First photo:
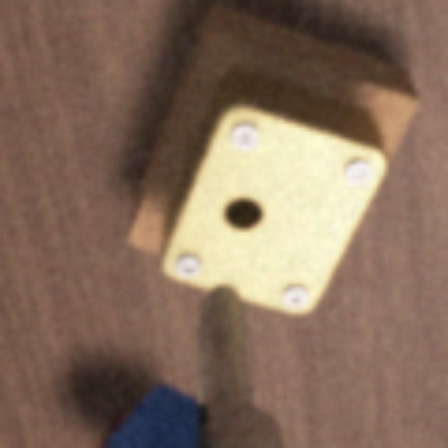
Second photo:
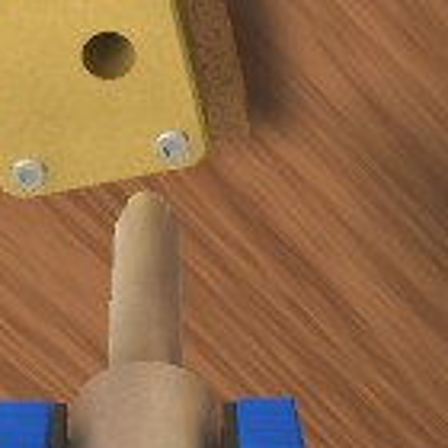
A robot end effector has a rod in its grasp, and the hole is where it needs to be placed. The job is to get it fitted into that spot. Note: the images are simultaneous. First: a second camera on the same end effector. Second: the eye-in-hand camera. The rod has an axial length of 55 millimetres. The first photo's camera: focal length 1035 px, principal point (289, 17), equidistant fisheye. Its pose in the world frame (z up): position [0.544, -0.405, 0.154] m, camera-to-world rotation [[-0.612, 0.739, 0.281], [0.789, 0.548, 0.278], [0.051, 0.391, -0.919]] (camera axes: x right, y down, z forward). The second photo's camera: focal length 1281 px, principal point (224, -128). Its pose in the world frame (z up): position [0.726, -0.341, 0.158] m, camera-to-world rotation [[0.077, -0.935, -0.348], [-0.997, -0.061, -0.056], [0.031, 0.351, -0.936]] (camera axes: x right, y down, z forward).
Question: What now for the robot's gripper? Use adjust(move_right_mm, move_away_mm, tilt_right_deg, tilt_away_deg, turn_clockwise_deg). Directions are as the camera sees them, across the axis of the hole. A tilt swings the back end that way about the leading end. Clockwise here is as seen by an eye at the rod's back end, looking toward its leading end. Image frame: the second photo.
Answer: adjust(-6.8, -2.9, -1, -2, 0)

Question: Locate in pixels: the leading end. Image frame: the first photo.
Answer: (224, 295)

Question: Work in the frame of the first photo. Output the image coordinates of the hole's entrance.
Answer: (243, 214)

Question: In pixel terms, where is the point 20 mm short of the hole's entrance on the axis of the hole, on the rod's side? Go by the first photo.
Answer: (245, 277)

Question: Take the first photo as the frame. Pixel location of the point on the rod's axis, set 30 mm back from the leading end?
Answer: (225, 420)

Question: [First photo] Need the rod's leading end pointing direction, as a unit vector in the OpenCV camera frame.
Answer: [-0.06, -0.35, 0.93]

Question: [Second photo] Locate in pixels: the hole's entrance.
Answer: (108, 56)

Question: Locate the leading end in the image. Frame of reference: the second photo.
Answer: (147, 207)

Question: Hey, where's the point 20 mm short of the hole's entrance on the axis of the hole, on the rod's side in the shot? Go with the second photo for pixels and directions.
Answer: (100, 127)

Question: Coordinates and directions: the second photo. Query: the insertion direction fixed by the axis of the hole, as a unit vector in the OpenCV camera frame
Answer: [-0.03, -0.35, 0.94]

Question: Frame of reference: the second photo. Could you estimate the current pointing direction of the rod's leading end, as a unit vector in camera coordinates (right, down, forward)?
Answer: [-0.05, -0.39, 0.92]

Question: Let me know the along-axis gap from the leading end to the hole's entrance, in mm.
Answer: 33 mm

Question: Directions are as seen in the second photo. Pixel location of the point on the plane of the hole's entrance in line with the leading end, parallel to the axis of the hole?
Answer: (152, 75)

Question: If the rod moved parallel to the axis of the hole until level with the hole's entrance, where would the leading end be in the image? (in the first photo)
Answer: (224, 186)
